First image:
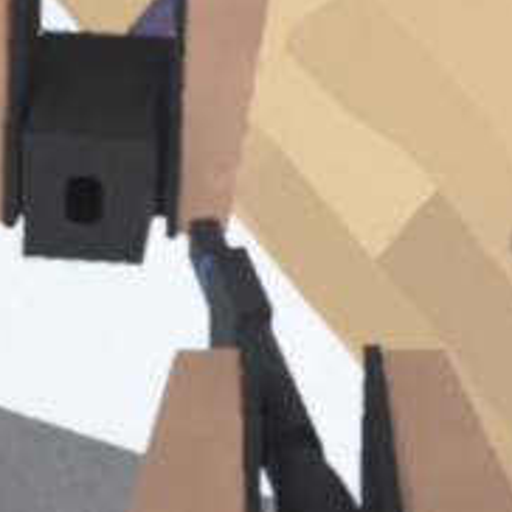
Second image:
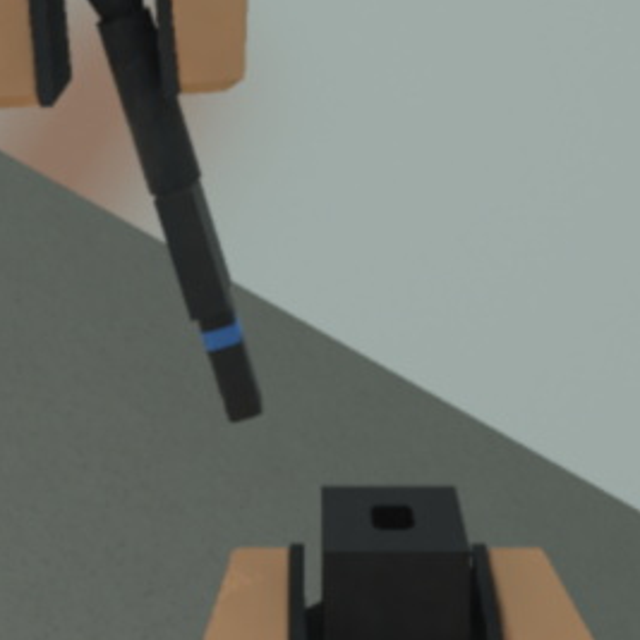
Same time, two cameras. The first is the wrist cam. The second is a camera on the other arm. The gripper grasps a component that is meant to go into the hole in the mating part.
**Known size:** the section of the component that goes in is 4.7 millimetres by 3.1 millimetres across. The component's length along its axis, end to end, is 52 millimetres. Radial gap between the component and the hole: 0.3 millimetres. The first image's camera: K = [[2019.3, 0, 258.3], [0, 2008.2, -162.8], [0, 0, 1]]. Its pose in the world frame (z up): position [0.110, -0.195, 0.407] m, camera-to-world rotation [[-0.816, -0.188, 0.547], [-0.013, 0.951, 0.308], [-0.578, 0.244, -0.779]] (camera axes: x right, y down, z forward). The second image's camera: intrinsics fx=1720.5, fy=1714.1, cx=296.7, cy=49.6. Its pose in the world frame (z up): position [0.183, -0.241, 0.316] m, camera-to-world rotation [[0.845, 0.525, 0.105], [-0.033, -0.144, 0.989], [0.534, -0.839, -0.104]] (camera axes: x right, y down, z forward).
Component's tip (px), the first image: (203, 238)
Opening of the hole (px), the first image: (83, 200)
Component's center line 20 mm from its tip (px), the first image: (251, 357)
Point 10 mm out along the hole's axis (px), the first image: (69, 250)
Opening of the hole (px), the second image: (392, 517)
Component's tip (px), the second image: (246, 410)
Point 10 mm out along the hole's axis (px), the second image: (393, 408)
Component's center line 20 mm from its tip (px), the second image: (177, 190)
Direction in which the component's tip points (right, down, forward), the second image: [0.28, 0.95, 0.13]
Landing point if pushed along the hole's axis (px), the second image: (246, 529)
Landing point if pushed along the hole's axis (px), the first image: (211, 185)

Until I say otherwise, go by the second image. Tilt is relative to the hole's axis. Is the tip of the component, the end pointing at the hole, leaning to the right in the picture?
Yes

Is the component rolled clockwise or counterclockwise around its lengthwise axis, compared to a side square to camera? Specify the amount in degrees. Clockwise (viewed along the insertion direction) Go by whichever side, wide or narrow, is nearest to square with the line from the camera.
5.9° clockwise

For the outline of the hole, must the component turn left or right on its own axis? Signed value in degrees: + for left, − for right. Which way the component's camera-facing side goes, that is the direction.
1.6

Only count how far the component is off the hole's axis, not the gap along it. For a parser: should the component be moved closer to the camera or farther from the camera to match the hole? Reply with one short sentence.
It should be moved farther from the camera.

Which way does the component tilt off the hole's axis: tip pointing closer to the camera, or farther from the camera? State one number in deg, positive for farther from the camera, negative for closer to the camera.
-0.5
